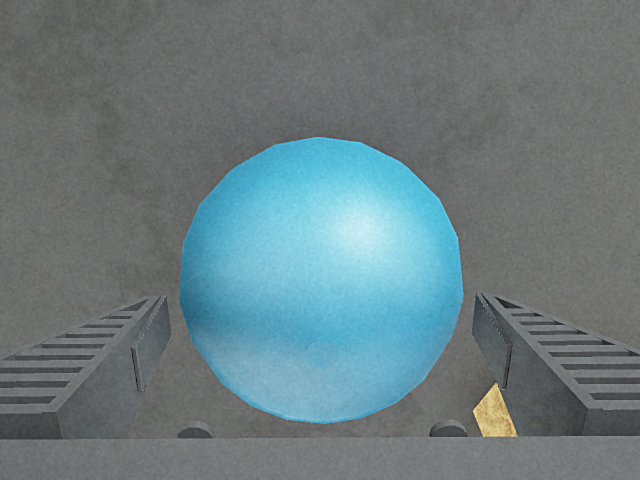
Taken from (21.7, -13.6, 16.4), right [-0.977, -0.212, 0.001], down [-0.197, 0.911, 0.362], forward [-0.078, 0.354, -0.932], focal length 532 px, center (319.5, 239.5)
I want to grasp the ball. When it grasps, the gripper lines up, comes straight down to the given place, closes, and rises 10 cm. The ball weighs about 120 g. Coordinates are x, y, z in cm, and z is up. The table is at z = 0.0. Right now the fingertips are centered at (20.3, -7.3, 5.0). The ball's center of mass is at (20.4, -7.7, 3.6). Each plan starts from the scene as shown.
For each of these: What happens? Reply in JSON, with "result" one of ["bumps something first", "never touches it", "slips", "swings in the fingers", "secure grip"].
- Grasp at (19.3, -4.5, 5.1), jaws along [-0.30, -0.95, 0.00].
{"result": "bumps something first"}
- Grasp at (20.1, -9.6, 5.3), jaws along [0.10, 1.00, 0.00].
{"result": "bumps something first"}
